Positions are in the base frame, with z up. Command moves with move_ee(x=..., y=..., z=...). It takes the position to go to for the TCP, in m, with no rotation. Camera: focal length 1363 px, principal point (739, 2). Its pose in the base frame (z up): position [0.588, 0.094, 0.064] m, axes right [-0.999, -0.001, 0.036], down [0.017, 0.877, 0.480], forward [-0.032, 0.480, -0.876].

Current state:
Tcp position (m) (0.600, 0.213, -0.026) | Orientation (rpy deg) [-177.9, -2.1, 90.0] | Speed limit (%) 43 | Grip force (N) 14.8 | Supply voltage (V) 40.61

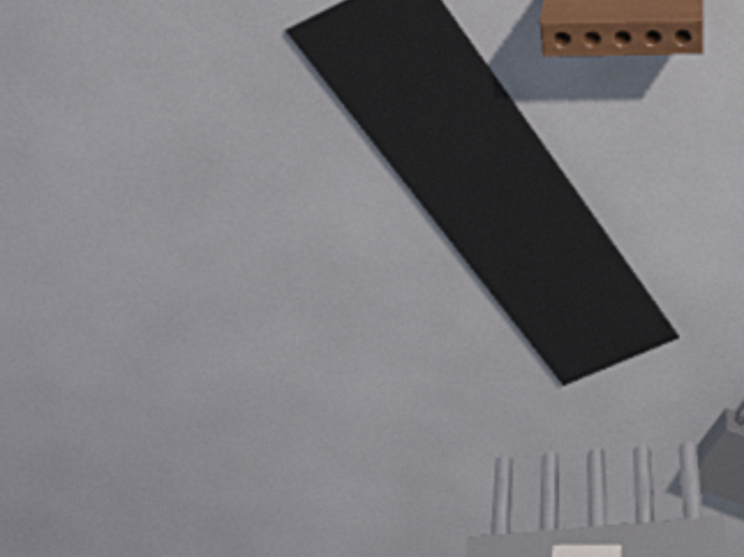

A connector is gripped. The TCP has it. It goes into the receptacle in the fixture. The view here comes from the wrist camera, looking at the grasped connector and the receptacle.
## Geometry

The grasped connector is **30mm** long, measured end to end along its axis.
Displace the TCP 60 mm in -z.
move_ee(x=0.600, y=0.213, z=-0.086)

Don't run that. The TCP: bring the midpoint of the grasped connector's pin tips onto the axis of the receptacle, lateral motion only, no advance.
move_ee(x=0.601, y=0.212, z=-0.026)

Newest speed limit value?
43%
